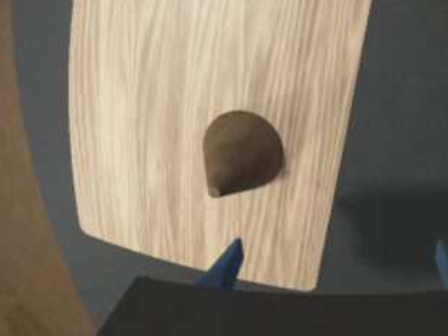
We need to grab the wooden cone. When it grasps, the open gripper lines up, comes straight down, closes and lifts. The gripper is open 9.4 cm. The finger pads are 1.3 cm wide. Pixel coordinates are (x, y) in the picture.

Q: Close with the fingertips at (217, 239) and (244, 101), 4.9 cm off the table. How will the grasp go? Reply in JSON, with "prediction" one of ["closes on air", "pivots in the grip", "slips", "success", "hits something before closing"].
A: {"prediction": "success"}
